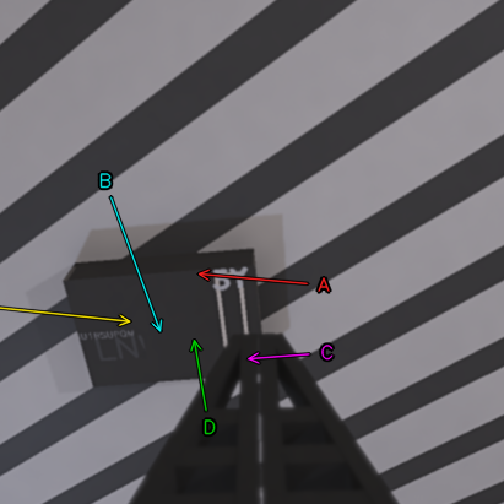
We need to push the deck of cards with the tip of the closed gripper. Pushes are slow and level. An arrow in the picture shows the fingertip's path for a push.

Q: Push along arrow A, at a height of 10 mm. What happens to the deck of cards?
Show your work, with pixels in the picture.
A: The push goes from (307, 283) to (199, 274).
In the picture, it goes mostly left.
The center of mass is at (171, 319).
The push's line passes above the center of mass.
Pushing left, above the center of mass, turns it counterclockwise.
Answer: It slides, and turns counterclockwise by about 20° (seen from above).
